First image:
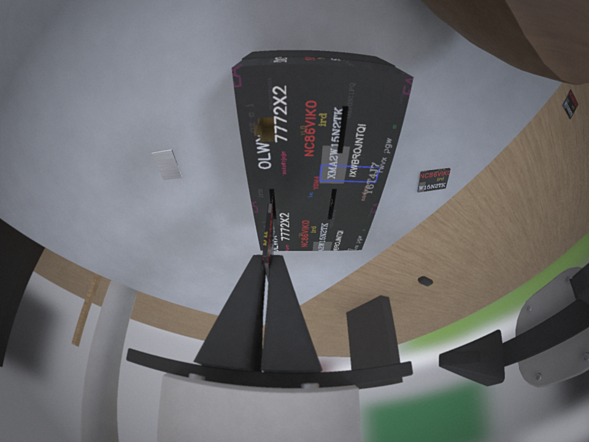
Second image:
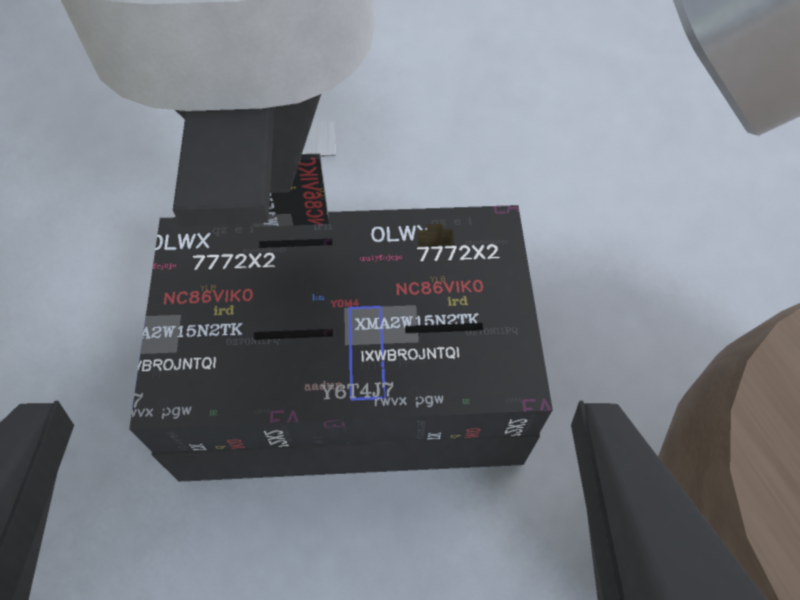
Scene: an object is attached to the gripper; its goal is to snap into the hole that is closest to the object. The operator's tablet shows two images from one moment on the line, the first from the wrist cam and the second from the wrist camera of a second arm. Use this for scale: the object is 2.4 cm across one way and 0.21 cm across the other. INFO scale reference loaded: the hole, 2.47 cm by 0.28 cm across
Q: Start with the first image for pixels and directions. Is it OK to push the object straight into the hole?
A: Yes. It's lined up and straight, so slide it straight in.
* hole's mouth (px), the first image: (273,204)
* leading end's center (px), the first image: (271,219)
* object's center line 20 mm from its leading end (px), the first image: (269,249)
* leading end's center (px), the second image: (291,223)
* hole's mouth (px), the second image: (295,243)
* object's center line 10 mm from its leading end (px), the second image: (287,204)
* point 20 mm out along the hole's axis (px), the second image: (287,207)
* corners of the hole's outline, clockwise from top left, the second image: (259,241), (332,238), (332,245), (258,248)
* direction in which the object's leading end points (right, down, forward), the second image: [-0.01, 0.49, 0.87]
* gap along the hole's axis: 11.5 mm
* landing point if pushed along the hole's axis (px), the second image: (296,243)
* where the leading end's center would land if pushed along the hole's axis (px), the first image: (272,204)
